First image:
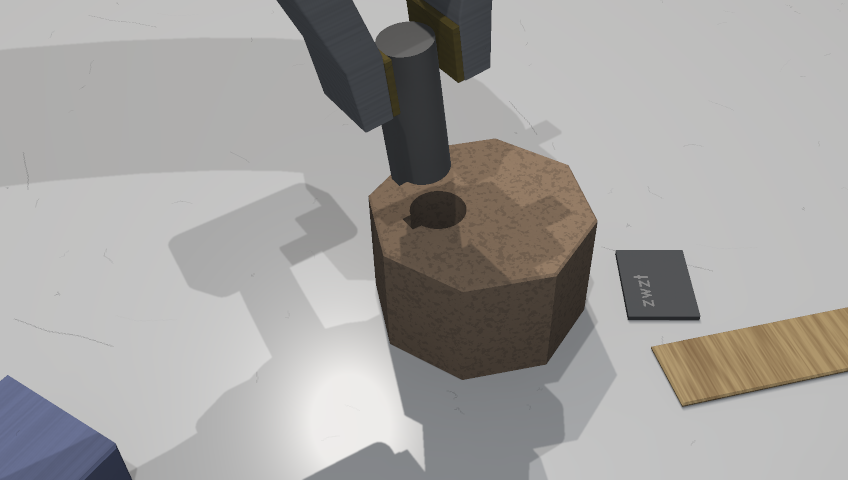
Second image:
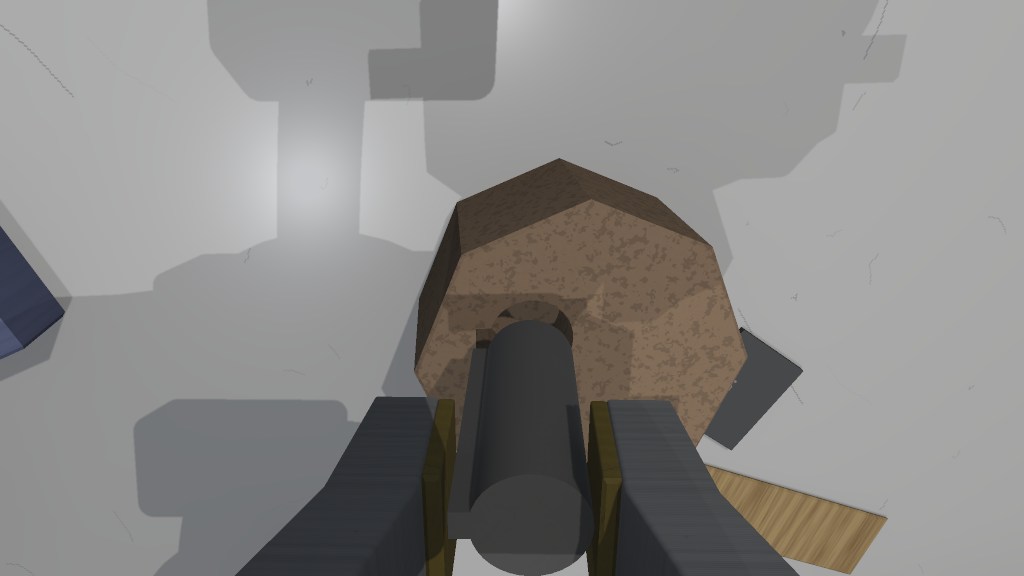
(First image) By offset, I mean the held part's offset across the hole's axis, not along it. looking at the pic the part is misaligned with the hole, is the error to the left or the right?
to the left
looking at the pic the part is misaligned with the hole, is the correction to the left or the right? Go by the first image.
to the right
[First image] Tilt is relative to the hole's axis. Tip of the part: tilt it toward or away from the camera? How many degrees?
Toward, 4°
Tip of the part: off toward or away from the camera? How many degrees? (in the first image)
Away, 4°
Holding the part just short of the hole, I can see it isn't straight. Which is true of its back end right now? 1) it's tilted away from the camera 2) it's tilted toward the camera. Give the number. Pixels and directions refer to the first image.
2
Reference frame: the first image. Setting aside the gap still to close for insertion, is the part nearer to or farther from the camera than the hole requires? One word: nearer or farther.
farther
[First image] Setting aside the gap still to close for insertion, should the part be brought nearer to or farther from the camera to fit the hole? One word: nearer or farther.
nearer
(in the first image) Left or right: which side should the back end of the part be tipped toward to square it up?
Right
